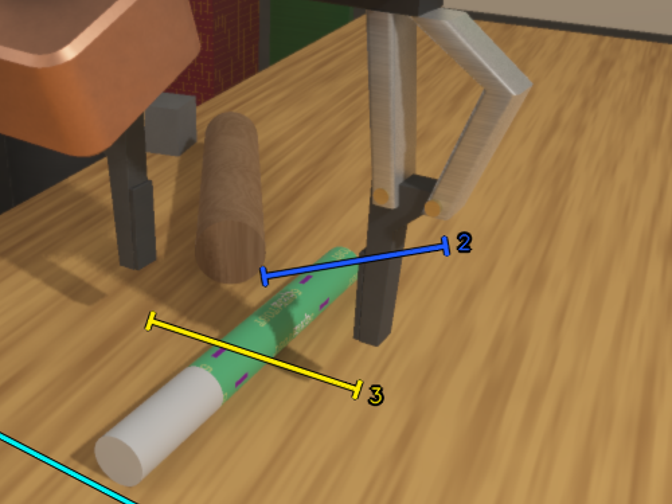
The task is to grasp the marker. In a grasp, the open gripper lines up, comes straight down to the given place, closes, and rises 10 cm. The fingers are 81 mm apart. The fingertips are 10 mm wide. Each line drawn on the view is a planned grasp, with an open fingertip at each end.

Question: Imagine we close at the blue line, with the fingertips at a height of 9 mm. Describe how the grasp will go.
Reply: A finger catches its edge, and pushes it aside.
